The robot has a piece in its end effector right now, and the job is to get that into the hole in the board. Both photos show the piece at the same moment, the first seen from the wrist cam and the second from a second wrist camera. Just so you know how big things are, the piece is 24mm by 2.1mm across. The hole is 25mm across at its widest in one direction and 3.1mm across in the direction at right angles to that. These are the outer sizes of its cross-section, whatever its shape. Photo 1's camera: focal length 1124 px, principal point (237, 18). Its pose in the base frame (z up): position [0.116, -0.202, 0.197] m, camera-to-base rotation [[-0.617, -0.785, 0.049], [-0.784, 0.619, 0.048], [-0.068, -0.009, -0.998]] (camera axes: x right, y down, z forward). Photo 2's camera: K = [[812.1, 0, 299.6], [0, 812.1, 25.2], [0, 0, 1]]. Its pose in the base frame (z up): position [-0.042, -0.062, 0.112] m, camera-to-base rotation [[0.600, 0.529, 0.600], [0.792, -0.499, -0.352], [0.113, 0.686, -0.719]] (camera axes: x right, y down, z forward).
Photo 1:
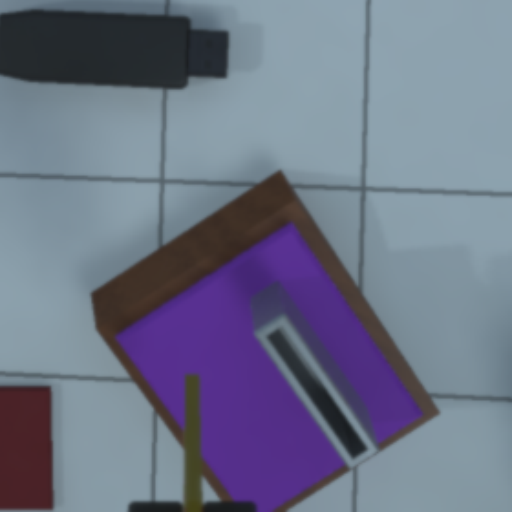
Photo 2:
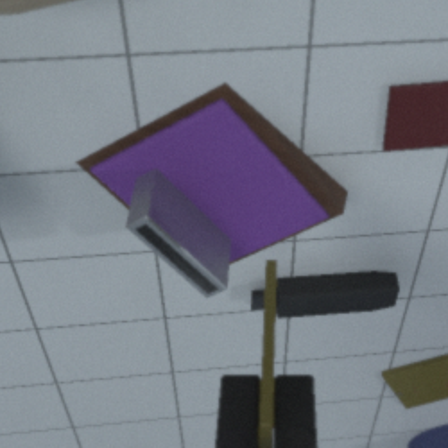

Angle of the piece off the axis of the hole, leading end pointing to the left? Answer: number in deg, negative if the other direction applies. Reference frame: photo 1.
+1

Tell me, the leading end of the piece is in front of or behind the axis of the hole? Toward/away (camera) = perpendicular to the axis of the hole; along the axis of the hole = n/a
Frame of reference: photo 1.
Behind

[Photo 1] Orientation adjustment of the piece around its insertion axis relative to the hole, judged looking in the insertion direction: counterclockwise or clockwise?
counterclockwise

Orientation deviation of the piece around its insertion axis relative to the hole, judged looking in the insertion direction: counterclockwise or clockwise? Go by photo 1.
clockwise

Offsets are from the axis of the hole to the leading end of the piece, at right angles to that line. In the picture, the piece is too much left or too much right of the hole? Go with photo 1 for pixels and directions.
Too much left

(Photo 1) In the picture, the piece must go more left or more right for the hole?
More right
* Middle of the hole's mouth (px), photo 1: (317, 393)
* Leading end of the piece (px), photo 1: (191, 451)
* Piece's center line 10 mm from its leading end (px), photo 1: (191, 489)
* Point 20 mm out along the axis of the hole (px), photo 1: (333, 462)
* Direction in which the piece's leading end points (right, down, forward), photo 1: [-0.04, -0.14, 0.99]
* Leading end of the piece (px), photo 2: (270, 299)
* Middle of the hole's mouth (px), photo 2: (178, 260)
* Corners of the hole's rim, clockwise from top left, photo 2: (134, 229), (146, 223), (219, 289), (207, 294)
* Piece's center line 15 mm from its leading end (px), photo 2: (268, 369)
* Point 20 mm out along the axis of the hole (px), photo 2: (166, 345)
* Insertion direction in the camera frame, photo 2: [-0.01, -0.57, 0.82]
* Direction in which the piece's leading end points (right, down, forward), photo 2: [0.00, -0.57, 0.82]
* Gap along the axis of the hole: 11.8 mm
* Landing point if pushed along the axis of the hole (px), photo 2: (271, 251)
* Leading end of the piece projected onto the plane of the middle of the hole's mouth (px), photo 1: (191, 411)

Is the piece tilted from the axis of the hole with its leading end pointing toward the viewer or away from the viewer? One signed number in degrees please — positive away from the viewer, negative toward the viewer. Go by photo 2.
0
